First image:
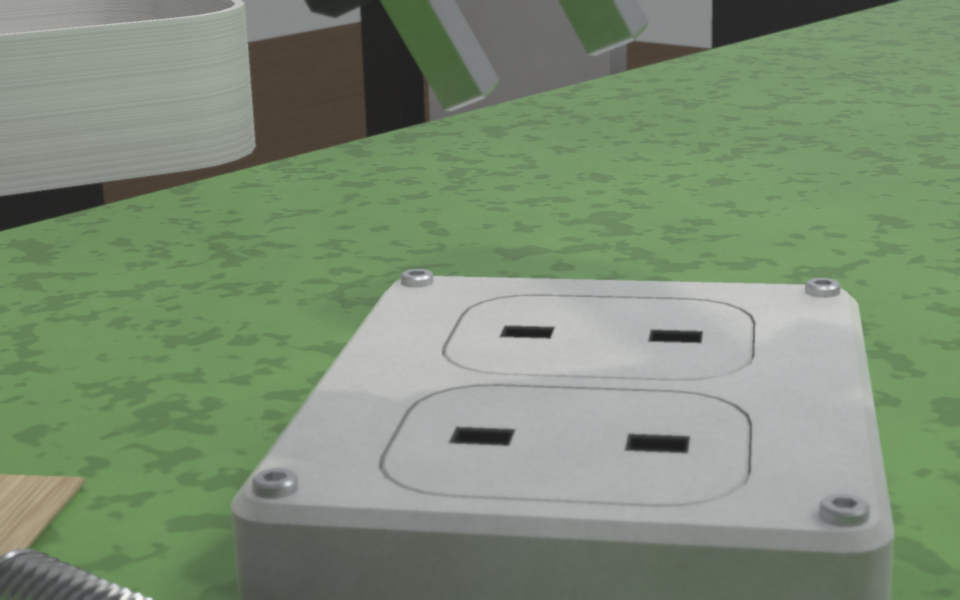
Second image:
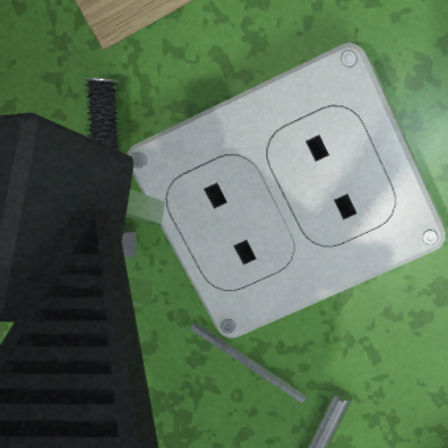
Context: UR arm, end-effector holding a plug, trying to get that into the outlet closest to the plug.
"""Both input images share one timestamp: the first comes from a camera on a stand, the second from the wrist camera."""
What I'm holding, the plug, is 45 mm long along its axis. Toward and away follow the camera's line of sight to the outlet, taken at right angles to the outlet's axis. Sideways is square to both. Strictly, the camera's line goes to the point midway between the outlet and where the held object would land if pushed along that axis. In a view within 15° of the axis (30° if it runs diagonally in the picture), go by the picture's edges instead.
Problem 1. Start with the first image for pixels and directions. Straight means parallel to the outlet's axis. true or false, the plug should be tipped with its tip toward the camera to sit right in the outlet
true
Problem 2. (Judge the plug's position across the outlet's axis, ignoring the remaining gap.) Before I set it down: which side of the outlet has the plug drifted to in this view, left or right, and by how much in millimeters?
Left, 2.3 millimeters
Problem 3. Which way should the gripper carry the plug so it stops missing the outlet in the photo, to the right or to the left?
It should carry it to the right.
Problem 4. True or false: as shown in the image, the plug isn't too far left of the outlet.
False
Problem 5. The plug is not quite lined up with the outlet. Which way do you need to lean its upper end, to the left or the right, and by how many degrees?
To the right, 27.6°
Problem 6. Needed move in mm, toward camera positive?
-4.5 mm
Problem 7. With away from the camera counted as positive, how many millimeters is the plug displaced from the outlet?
-4.5 mm
